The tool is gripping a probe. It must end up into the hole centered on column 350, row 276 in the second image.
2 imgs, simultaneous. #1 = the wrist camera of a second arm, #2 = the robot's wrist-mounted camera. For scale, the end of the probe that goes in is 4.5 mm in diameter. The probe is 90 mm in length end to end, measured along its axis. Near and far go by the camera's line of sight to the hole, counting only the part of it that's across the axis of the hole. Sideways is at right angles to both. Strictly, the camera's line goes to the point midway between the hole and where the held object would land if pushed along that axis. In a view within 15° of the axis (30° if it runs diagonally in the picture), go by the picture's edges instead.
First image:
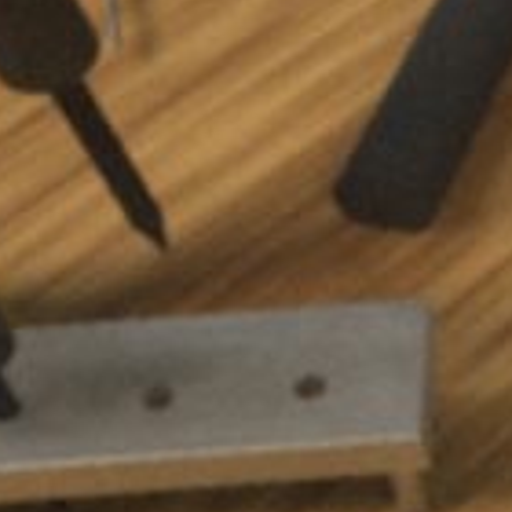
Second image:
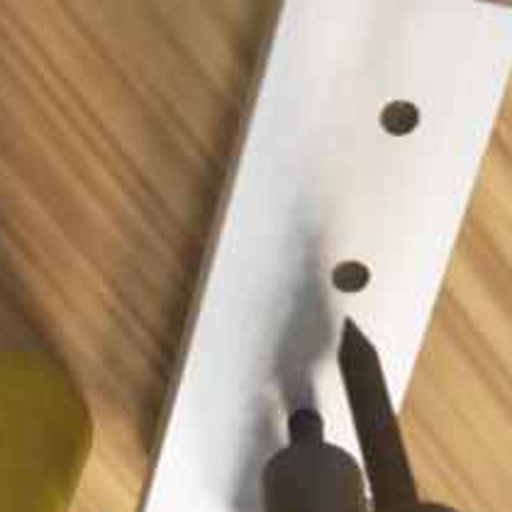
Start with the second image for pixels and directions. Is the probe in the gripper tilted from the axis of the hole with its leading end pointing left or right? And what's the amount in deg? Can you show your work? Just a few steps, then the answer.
Leading end at (347, 317)
20 mm back along its center line: (381, 445)
If it were straight, that would be at (366, 431)
The difference has a component of 12.5 px right
At about 10.39 px/mm, that's 12.5 / 10.39 = 1.2 mm
Its tail end leans asin(1.2 / 20) = 3° that way, so its leading end points left
Answer: 3 deg left
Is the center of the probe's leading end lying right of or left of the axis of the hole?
Left
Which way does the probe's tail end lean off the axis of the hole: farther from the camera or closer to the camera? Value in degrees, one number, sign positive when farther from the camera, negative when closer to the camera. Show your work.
If it were straight, the probe would be seen about 33° from end-on
It's seen about 39° from end-on
Its tail end leans 39 - 33 = 6° farther from the camera, so its leading end points closer to the camera
Answer: +6
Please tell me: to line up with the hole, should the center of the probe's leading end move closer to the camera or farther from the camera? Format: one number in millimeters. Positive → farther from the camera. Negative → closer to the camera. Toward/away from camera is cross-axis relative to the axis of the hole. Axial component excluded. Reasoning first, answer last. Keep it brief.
The second image: leading end at (347, 317), hole at (350, 276)
The first image: leading end at (166, 251), hole at (158, 398)
Let g be the gap along the axis, d the offset away from the second image's camera, and s the offset to the right in the second image
s ≈ -1.1 mm
In the second image it looks 4.2 mm out along the axis: 0.53 g + 0.85 d = 4.2
In the first image it looks 17.4 mm out along the axis: 0.73 g + 0.03 d - 0.68 s = 17.4
Solving: g = 23.2 mm, d = -9.5 mm
Answer: +9.5
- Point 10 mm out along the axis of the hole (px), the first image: (134, 350)
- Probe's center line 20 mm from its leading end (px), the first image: (101, 144)
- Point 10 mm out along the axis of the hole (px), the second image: (358, 322)
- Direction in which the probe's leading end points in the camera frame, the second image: [-0.09, -0.46, 0.88]
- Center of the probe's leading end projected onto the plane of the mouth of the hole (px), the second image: (330, 210)
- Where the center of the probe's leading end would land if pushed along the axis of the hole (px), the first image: (219, 370)
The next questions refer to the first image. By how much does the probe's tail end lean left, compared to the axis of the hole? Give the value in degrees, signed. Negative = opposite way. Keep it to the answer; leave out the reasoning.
+6
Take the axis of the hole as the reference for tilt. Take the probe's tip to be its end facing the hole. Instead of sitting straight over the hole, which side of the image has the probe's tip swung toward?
Right
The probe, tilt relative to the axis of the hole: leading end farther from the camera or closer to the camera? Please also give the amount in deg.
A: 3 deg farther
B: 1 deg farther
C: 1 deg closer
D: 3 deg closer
A
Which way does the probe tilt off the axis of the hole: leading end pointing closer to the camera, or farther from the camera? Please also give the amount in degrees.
3 deg farther
